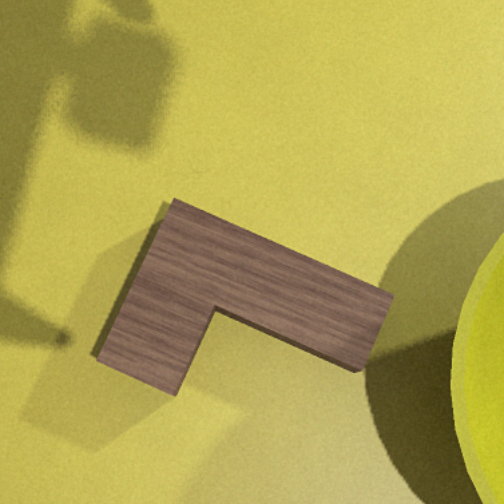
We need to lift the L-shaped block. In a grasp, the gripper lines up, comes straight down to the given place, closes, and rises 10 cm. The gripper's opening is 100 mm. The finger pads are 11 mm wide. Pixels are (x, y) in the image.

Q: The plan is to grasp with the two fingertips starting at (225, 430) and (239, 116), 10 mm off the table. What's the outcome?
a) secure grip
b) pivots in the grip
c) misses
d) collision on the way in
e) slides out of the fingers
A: a
